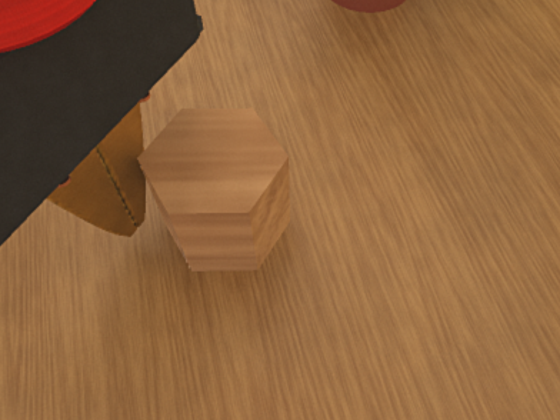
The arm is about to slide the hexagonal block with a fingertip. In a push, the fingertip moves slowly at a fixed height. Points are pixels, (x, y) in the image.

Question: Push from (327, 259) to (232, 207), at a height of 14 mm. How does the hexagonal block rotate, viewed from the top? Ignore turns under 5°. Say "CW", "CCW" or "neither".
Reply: neither
